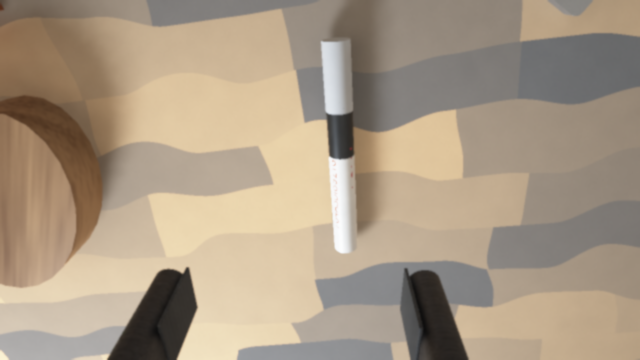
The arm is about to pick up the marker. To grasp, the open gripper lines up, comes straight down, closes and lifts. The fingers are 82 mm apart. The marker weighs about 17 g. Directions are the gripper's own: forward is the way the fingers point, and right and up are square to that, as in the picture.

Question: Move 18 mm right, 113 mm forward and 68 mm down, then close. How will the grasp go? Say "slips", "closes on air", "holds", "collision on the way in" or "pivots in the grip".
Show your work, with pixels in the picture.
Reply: Open fingertips: (281, 249) and (394, 250)
Their height above the table: 5 mm
Way in: clear.
The fingers overlap it by 11 mm from their tips.
Width at the pads: 15 mm
Once gripped, the pads press on it head-on.
Weight: about 17 g
Center of mass: (341, 155), 69 mm horizontally from the middle of where it's gripped
The pads can hold that.
Answer: holds
